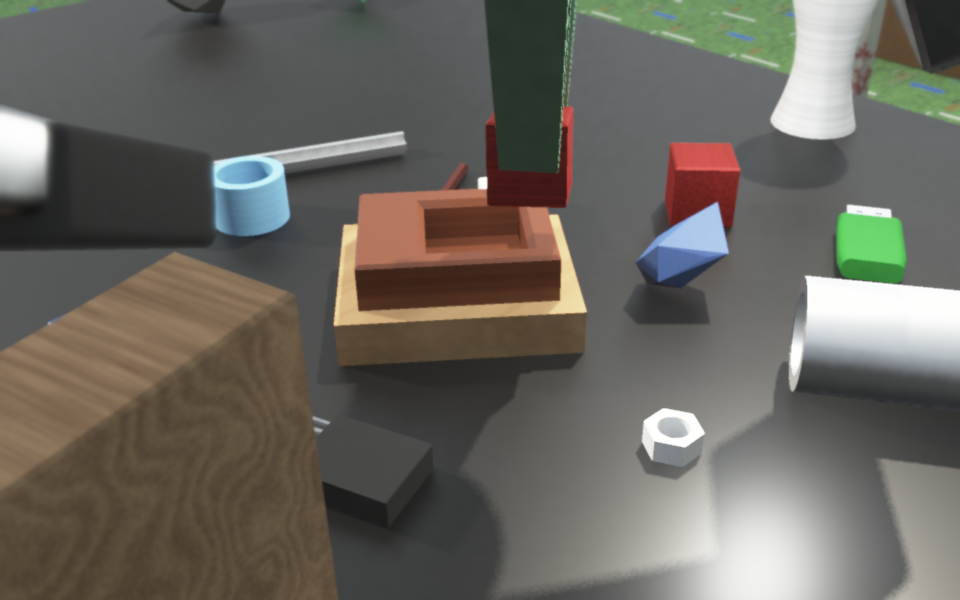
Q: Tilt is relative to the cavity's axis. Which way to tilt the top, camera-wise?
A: Toward the camera.
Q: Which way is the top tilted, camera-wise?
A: Away from the camera.
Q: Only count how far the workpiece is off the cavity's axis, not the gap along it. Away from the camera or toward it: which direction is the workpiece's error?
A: Toward the camera.
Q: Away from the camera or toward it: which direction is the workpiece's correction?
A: Away from the camera.
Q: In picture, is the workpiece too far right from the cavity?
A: Yes
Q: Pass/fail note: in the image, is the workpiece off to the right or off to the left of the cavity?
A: Off to the right
